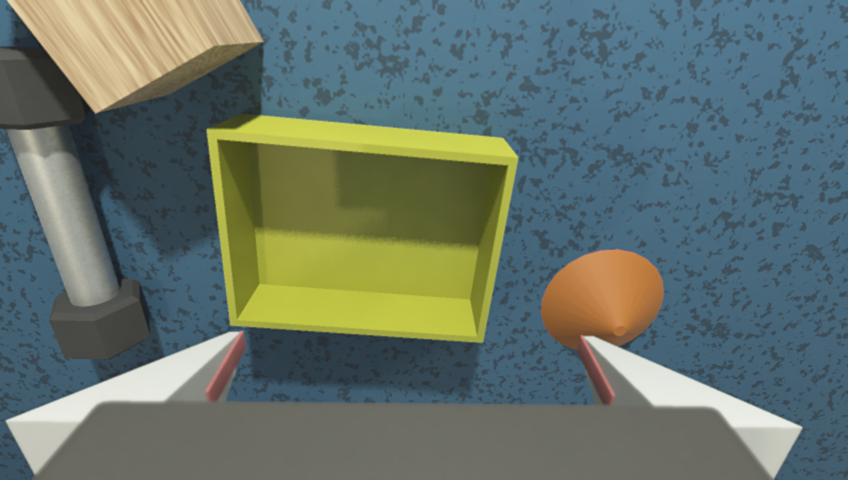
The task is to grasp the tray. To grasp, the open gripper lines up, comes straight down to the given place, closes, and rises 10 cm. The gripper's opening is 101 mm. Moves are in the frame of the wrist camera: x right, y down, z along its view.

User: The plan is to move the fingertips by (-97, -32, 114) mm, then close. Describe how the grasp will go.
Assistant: It's held firmly, and lifts cleanly.

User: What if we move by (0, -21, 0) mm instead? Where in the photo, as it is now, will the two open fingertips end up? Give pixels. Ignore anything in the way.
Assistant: (246, 269) and (580, 275)

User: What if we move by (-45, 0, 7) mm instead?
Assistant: (113, 333) and (431, 337)
